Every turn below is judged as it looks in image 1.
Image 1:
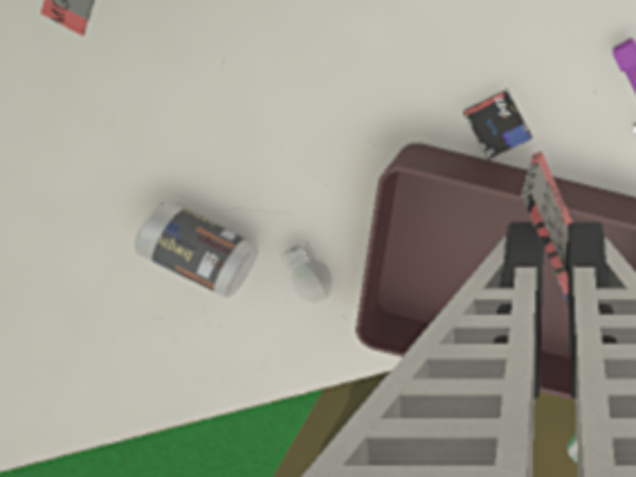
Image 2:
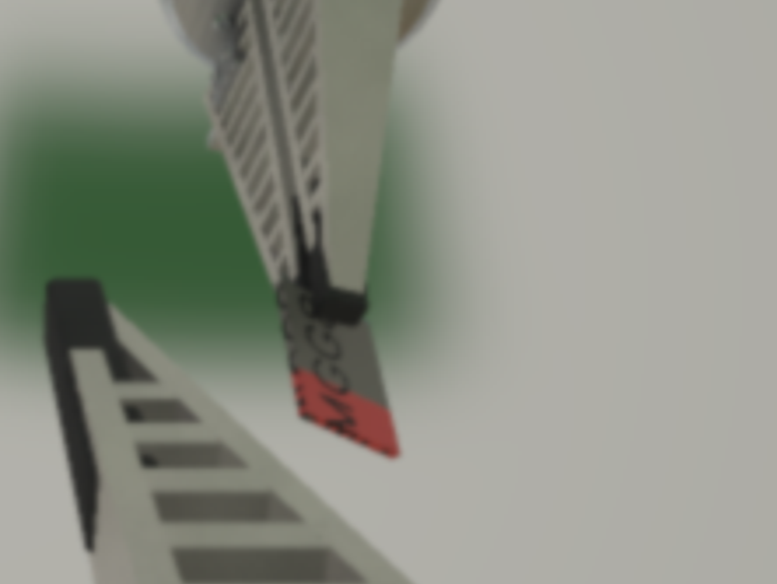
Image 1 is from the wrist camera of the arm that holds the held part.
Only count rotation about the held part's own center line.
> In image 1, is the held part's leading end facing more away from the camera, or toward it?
Away

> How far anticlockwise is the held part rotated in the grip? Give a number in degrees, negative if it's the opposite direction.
22

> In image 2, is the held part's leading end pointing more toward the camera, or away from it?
Toward

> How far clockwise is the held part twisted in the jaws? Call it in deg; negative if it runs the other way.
-22
